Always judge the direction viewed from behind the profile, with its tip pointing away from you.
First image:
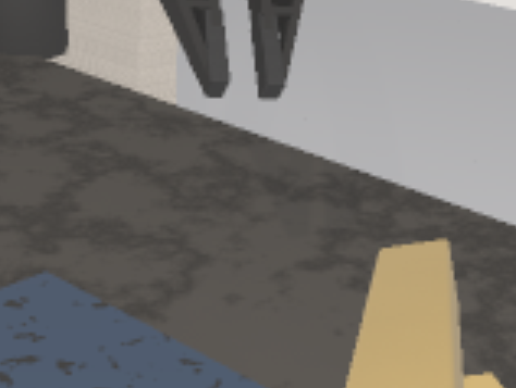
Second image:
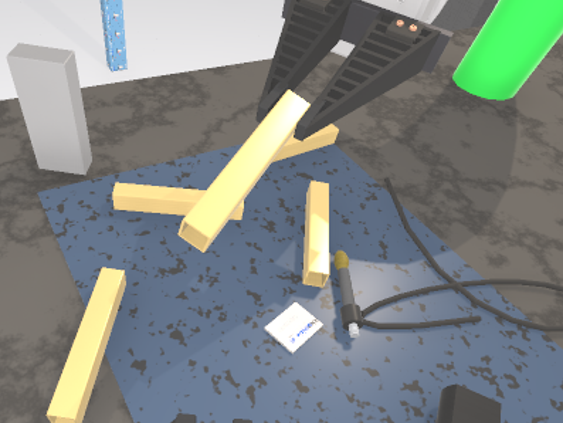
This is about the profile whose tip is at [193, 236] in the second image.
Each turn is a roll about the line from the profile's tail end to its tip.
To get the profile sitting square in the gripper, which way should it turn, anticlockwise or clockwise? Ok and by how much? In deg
Clockwise, 14°

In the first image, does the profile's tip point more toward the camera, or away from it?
Away
